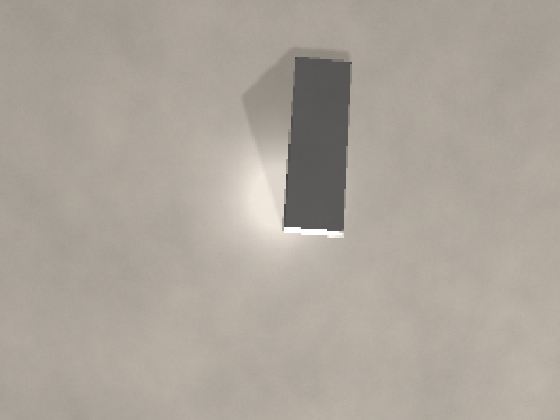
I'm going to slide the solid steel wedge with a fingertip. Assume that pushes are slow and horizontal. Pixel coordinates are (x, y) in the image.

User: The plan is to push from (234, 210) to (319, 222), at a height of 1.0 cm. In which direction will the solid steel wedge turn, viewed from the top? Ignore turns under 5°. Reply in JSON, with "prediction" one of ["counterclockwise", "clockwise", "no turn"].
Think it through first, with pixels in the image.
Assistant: In the image, it goes mostly right.
The center of mass is at (315, 172).
The push's line passes below the center of mass.
Pushing right, below the center of mass, turns it counterclockwise.
Answer: {"prediction": "counterclockwise"}
